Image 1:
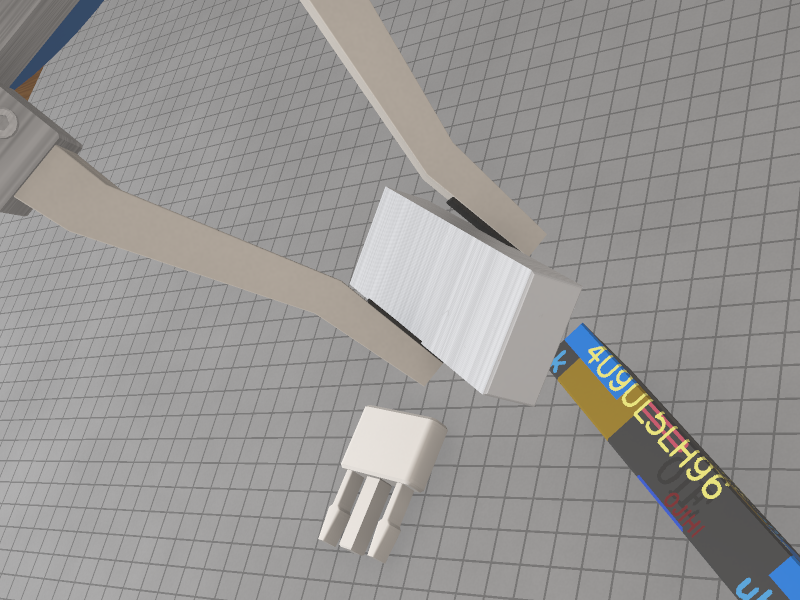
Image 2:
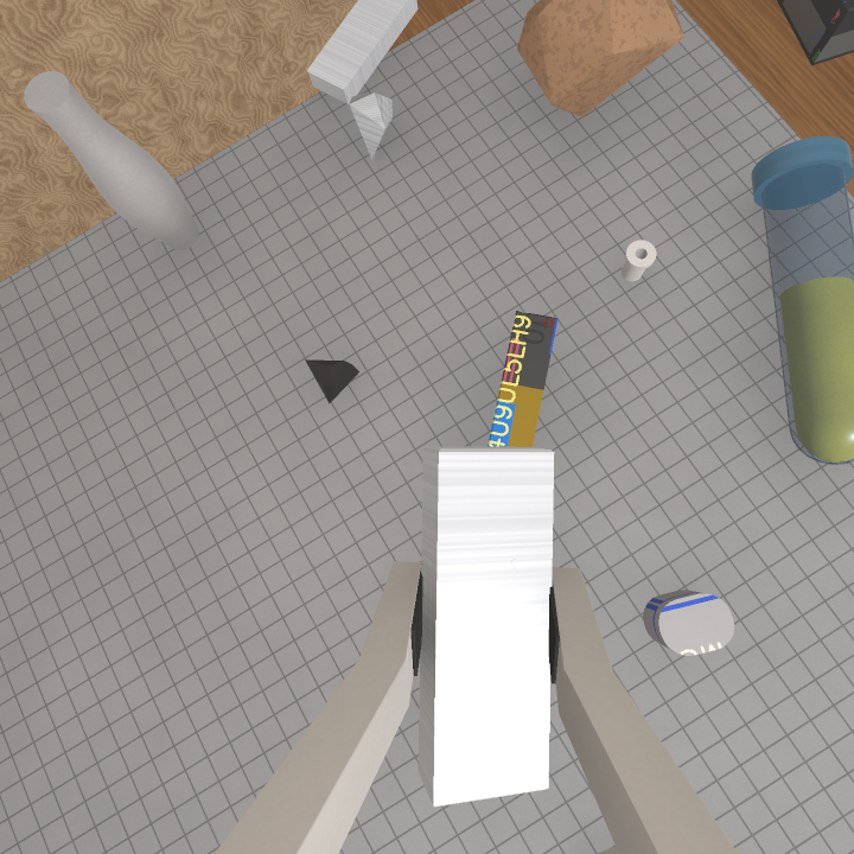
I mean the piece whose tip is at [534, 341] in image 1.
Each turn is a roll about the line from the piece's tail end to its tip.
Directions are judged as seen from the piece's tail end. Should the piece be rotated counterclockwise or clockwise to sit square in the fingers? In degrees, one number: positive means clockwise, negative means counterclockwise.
-21
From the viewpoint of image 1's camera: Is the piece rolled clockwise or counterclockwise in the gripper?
Counterclockwise
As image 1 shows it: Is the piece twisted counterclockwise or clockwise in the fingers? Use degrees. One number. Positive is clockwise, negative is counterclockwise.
-21
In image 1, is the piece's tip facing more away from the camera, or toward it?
Toward
